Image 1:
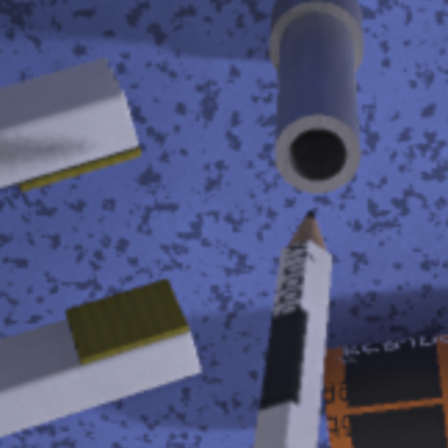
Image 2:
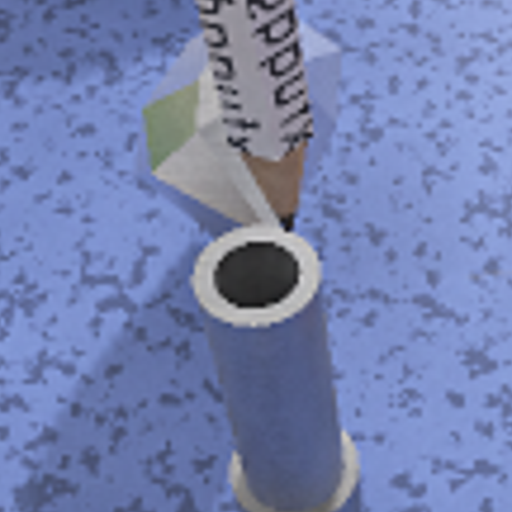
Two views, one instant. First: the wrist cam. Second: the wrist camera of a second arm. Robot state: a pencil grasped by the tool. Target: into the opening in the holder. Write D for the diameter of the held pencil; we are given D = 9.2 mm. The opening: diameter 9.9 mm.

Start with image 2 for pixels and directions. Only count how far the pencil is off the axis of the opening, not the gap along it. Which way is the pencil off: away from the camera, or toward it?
toward

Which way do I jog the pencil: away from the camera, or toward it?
away

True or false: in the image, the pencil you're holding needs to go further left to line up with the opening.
True

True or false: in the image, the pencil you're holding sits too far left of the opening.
False

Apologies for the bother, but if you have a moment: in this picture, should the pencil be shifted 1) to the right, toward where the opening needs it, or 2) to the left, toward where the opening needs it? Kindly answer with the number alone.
2

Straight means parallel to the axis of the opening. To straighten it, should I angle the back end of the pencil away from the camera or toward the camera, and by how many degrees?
Away from the camera, 3 degrees

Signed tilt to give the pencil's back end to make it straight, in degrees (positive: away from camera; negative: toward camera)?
+3°

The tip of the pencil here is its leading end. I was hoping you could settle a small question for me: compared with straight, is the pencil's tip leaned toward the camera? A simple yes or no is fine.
No
